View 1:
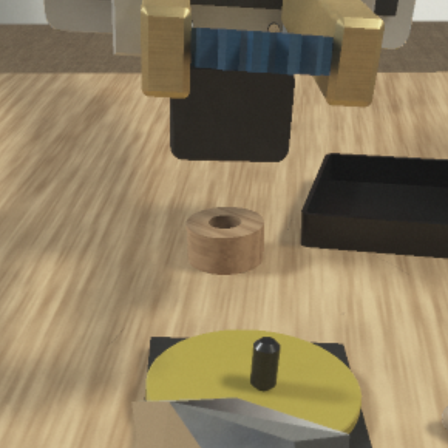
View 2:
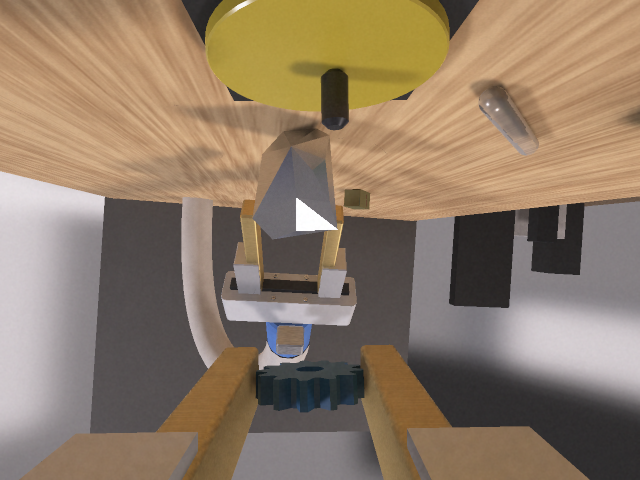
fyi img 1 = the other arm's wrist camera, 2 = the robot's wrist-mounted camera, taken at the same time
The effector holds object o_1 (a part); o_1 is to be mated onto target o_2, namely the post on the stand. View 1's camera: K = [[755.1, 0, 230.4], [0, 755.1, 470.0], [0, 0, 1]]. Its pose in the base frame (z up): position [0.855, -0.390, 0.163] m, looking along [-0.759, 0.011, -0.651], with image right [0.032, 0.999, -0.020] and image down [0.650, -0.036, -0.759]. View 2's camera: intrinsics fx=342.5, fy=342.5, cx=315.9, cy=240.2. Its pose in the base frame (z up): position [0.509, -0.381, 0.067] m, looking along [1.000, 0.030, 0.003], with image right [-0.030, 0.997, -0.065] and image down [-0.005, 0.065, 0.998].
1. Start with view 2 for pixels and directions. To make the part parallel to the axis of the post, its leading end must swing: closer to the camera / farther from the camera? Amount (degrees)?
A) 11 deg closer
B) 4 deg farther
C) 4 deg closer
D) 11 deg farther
A

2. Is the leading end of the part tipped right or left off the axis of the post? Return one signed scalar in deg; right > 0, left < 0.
-1

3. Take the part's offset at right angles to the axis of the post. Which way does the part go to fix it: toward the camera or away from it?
Toward the camera, 1.7 mm.

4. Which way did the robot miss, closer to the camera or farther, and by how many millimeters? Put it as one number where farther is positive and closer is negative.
+1.7 mm
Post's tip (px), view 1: (267, 340)
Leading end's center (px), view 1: (259, 70)
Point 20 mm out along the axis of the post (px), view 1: (273, 287)
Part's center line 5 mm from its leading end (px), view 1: (261, 49)
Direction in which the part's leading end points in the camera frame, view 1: [-0.06, 0.87, 0.49]
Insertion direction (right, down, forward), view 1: [-0.06, 0.76, 0.65]
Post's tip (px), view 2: (335, 127)
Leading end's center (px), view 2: (309, 368)
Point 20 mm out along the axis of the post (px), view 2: (336, 185)
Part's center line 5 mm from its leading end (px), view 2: (310, 383)
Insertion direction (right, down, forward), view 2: [-0.02, -1.00, -0.01]
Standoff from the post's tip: 84.6 mm
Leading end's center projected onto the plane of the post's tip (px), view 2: (305, 129)
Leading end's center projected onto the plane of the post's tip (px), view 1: (238, 342)
